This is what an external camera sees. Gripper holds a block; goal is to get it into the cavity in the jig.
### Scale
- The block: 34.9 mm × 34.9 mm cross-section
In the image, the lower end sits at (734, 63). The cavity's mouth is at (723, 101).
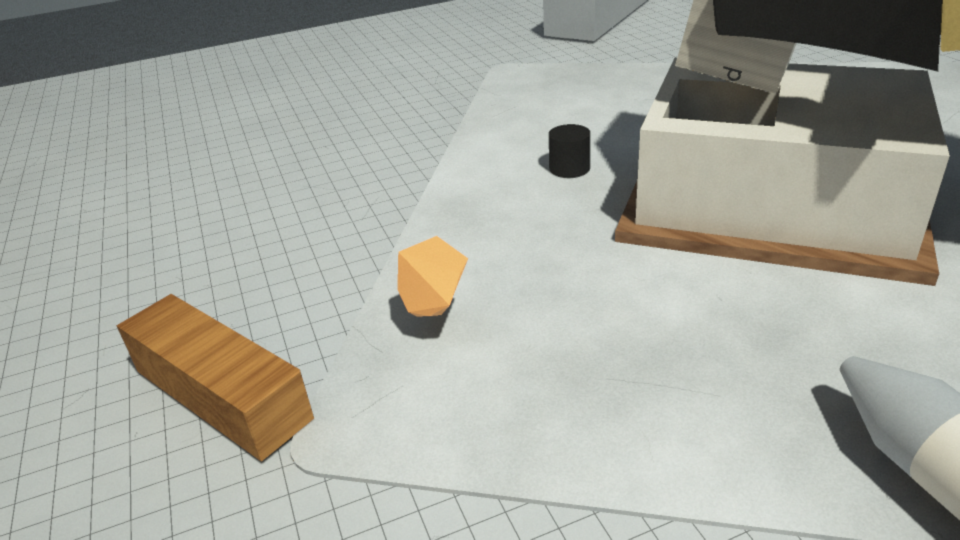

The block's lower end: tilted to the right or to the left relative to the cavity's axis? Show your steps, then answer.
Lower end at (734, 63)
10 mm back along its center line: (743, 36)
If it were straight, that would be at (737, 35)
The difference has a component of 5.7 px to the right
At about 3.0 px/mm, that's 5.7 / 3.0 = 1.9 mm
Its tail end leans asin(1.9 / 10) = 11° that way, so its lower end points to the left
Answer: left
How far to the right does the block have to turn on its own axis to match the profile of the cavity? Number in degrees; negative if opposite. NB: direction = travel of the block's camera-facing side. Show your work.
Across its lower end, its midline runs from (686, 50) to (783, 76)
Matched to the cavity, that would run from (686, 51) to (783, 74)
So it's rolled about 5° to the left
Answer: 5
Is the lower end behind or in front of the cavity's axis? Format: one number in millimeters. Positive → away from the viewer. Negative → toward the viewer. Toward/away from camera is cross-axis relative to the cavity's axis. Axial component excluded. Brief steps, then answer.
Lower end at (734, 63), cavity at (723, 101)
Gap along the axis ≈ 12.3 mm
Pushed straight in, it lands at (730, 95)
Its miss has a component of 5.7 px away from the viewer
Scale that way ≈ 1.07 px/mm
Offset = 5.7 / 1.07 = 5.3 mm
Answer: 5.3
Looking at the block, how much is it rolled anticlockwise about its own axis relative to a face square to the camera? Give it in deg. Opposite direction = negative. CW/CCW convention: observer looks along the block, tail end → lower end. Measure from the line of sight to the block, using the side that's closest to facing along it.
-5
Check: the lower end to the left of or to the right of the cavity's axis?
right
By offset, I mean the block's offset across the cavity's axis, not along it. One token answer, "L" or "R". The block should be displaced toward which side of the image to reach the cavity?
L
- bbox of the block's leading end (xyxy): [674, 35, 790, 94]
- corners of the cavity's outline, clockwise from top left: (679, 79), (780, 85), (774, 126), (662, 117)
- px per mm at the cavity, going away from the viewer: 1.1
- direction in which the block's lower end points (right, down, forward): [-0.10, 0.77, 0.63]
